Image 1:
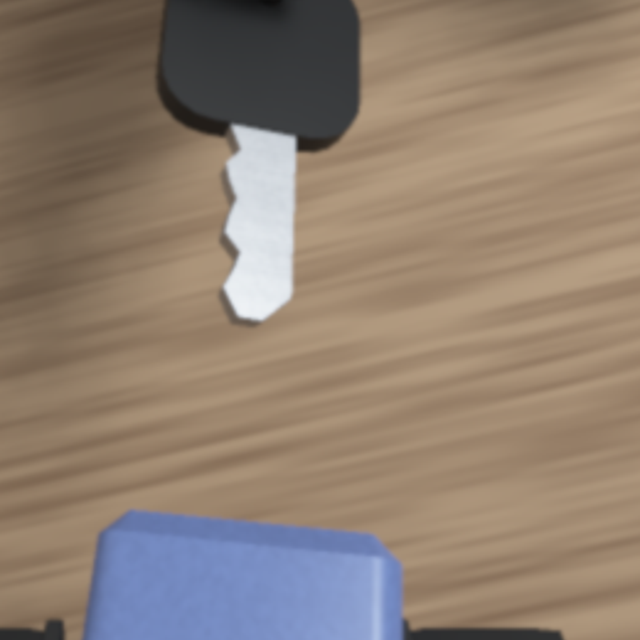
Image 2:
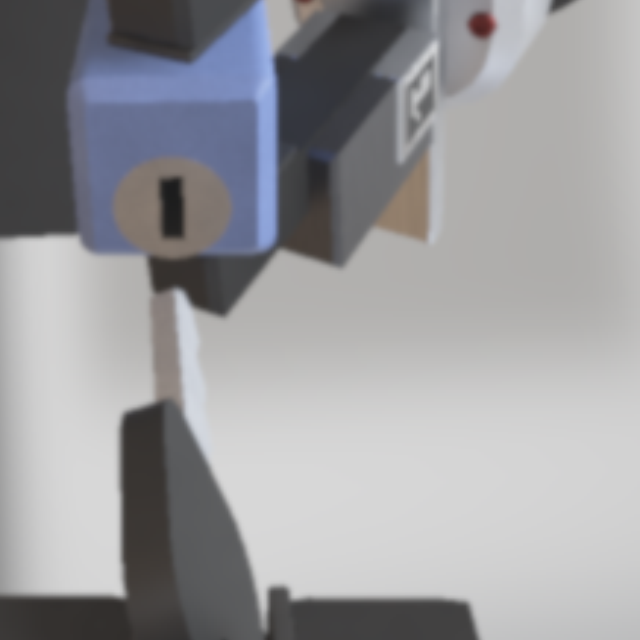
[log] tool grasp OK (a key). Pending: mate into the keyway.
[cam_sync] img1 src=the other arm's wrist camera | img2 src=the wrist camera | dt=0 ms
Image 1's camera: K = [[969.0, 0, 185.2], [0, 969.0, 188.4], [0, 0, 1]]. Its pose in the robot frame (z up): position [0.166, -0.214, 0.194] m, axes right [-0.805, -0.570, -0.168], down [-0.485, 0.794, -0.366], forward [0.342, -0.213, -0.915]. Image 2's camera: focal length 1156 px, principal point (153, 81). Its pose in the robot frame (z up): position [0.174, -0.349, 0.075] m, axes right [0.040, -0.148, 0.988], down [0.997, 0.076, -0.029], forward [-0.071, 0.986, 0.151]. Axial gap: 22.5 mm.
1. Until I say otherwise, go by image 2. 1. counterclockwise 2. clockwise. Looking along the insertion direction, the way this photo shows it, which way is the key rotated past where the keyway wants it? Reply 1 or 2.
1
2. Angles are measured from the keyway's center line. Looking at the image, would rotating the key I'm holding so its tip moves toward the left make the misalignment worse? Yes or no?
Yes
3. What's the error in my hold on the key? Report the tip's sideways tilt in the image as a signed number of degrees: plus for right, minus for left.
-4°
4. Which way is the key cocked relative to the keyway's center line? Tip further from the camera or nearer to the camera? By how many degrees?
Nearer, 1°
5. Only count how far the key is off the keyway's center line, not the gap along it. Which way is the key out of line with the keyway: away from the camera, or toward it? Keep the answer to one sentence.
It is out of line toward the camera.
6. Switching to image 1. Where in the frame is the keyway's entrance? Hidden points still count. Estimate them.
(205, 543)
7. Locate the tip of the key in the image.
(246, 322)
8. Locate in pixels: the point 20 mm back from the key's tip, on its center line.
(255, 157)
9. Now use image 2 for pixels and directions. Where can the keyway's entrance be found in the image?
(172, 208)
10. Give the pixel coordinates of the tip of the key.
(175, 305)
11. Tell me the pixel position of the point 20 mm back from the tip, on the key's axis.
(187, 446)
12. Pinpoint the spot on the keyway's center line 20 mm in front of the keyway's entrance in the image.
(167, 307)
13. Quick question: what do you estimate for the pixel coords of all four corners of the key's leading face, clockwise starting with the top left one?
(158, 300), (183, 292), (191, 311), (167, 318)
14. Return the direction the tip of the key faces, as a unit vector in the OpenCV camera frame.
[-0.04, -0.46, 0.89]
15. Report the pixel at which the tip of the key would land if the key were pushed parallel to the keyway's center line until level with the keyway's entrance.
(179, 193)
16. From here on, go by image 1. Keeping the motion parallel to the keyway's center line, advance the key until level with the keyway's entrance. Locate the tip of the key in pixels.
(227, 543)
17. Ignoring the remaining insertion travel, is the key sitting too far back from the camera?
No.
